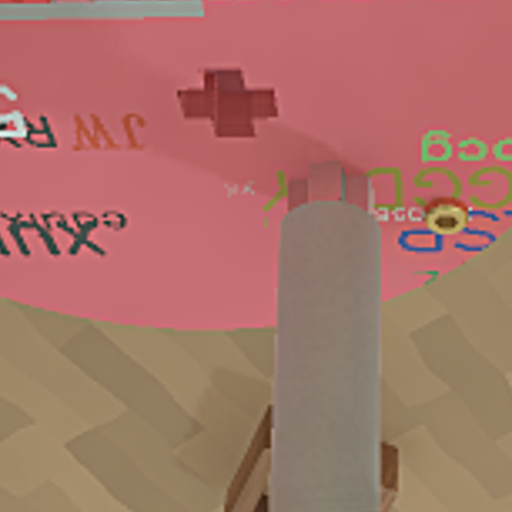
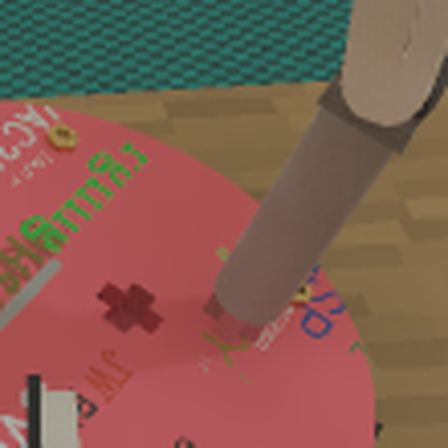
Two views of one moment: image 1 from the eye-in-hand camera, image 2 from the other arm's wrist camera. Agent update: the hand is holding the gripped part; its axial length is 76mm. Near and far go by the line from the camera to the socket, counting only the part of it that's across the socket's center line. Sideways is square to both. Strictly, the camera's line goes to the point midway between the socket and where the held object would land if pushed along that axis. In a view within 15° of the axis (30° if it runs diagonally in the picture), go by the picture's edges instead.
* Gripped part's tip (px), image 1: (331, 186)
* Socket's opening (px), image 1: (228, 103)
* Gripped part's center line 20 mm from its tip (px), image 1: (327, 350)
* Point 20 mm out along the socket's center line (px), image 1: (217, 275)
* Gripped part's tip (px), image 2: (232, 320)
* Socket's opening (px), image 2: (129, 307)
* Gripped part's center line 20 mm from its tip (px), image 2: (295, 224)
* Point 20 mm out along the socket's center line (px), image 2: (181, 207)
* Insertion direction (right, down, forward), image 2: [-0.25, 0.57, 0.79]
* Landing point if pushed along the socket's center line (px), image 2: (231, 321)
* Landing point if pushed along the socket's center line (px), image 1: (331, 185)
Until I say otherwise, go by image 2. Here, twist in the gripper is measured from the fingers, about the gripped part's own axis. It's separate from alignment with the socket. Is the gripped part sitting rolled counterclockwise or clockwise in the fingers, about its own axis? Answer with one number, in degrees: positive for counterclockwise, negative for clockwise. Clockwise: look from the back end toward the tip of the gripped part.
3.3
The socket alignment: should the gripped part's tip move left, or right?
Left
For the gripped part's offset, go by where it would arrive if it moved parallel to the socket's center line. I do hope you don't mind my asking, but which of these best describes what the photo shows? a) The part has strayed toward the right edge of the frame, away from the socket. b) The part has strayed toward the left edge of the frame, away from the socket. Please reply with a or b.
a
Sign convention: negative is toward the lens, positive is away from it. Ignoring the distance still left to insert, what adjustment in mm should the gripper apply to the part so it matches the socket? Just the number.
-7.5
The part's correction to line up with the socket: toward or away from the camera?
Toward
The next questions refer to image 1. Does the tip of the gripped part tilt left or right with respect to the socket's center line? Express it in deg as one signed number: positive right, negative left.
-0.6
